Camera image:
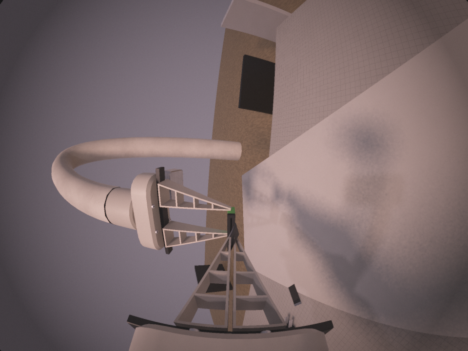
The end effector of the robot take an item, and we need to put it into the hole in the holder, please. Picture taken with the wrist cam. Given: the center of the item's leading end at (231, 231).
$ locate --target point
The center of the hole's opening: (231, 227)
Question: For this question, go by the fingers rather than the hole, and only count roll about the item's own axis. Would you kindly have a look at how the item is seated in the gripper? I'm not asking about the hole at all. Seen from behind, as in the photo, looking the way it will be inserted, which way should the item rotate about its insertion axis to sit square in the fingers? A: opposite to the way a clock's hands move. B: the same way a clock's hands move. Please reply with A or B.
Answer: A
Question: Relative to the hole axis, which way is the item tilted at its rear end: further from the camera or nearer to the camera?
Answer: nearer
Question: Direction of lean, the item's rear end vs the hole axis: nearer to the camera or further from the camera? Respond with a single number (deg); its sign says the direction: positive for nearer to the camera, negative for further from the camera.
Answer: 12
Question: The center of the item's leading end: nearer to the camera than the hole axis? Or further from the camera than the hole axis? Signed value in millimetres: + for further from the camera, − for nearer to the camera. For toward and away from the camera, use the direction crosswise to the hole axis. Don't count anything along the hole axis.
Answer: -3
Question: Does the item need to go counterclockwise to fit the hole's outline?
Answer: Yes
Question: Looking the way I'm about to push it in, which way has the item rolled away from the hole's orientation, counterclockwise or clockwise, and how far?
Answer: Clockwise, 24°.
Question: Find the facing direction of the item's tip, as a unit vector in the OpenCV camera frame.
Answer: [-0.07, -0.01, 1.00]
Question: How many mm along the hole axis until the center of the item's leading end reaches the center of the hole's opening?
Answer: 14 mm
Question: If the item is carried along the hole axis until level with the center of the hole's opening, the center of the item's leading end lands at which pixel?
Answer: (231, 225)
